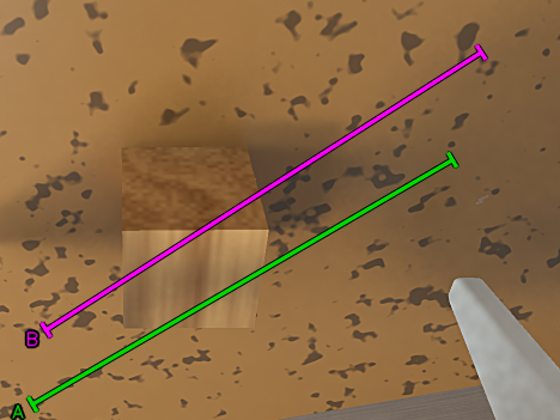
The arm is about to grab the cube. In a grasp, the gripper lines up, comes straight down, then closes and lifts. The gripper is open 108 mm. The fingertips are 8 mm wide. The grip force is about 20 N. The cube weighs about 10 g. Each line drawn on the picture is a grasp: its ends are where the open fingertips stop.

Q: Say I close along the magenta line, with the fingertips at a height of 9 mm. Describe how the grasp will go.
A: It's held firmly, and lifts cleanly.
